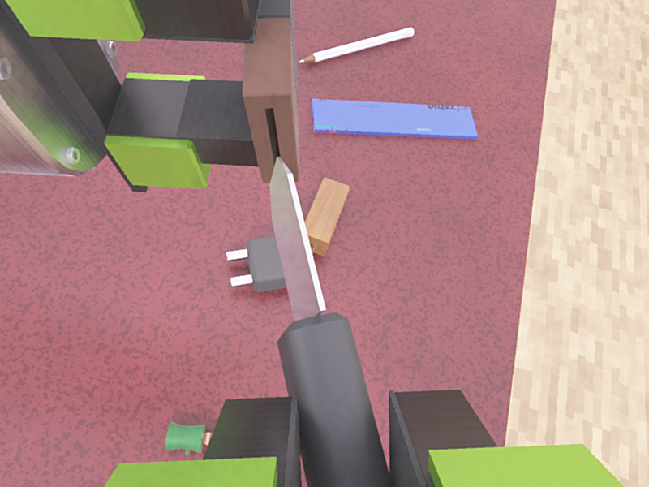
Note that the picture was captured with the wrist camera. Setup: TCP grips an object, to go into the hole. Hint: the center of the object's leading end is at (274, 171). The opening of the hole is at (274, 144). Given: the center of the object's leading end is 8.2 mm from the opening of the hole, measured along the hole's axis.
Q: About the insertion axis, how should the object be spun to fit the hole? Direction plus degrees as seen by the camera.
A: CCW 13°
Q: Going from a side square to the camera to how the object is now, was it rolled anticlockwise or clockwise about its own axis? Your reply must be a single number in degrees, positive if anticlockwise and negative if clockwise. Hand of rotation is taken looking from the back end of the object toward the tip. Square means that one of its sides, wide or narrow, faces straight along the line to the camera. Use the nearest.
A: -14
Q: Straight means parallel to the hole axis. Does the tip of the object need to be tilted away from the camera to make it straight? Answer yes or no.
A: yes
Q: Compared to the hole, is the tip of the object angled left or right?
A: Left.
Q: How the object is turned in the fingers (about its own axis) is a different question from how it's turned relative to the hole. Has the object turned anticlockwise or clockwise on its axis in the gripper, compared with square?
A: clockwise
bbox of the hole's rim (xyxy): [264, 108, 283, 174]
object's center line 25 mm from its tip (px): (296, 265)
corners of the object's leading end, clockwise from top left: (277, 156), (279, 156), (271, 184), (269, 184)
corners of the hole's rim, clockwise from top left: (264, 108), (273, 108), (283, 174), (275, 174)
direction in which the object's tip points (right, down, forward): [-0.24, -0.93, 0.29]
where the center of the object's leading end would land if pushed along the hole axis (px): (274, 144)
